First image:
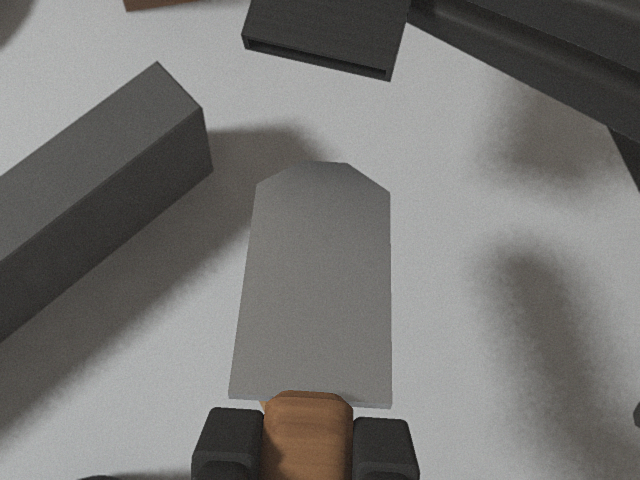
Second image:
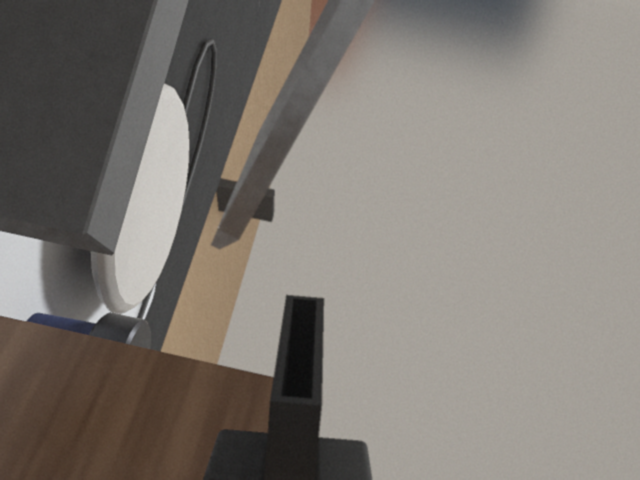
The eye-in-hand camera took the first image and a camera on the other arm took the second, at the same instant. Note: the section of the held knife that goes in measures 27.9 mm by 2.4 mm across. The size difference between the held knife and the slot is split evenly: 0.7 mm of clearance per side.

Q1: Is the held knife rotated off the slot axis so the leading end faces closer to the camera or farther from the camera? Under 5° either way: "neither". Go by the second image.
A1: farther
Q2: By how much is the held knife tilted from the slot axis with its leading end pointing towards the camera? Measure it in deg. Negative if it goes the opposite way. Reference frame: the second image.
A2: -14
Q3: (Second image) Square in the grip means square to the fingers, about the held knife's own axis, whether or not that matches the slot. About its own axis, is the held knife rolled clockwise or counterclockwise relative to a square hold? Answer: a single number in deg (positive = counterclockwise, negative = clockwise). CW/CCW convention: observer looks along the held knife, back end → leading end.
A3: 0
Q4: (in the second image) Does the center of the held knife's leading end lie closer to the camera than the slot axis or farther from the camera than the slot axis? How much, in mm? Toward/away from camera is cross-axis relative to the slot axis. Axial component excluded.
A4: closer, 5.6 mm
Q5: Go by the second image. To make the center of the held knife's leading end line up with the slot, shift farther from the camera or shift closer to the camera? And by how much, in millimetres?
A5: farther, 5.6 mm
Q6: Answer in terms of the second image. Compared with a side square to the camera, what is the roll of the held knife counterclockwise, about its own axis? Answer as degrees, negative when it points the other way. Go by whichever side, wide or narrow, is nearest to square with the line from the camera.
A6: 3
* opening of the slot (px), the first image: [316, 58]
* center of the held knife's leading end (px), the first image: [324, 163]
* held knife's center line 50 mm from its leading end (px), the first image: [311, 377]
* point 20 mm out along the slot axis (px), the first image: [291, 148]
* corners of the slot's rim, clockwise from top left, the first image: [247, 38], [386, 70], [385, 78], [249, 47]
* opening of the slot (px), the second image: [301, 341]
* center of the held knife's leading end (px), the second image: [222, 227]
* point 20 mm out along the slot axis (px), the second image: [312, 206]
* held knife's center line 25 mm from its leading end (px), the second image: [319, 51]
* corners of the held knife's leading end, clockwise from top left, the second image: [226, 208], [234, 212], [219, 249], [210, 245]
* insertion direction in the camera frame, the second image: [-0.08, 0.94, 0.33]
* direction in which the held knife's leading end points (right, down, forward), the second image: [-0.47, 0.74, 0.48]
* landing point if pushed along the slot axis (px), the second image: [217, 356]
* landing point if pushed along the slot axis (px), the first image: [345, 87]
